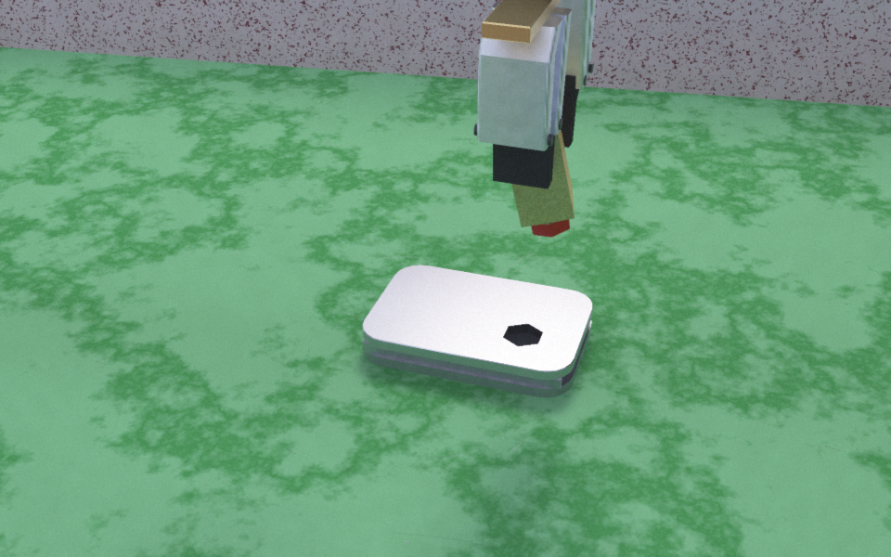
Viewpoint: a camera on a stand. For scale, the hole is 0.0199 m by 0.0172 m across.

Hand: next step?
Swing the grasped component's rear end 13 deg right, pivoting on its leading end. Twist it 14 deg clockwise, as seen from its rear end. Move the grasped component 10.3 mm left and 0.7 mm farther from the camera. Then guide it straight in.
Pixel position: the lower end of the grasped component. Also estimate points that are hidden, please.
[551, 227]
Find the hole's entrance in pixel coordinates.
[523, 334]
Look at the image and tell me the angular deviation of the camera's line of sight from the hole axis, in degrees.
54
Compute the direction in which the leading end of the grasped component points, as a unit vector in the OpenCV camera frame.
[0.23, 0.83, 0.51]
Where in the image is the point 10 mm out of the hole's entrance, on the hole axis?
[523, 317]
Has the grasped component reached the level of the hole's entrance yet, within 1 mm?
no
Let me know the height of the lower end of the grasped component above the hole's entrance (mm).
59.3
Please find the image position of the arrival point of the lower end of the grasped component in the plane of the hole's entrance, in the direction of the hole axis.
[545, 336]
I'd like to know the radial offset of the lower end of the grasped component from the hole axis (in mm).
10.3
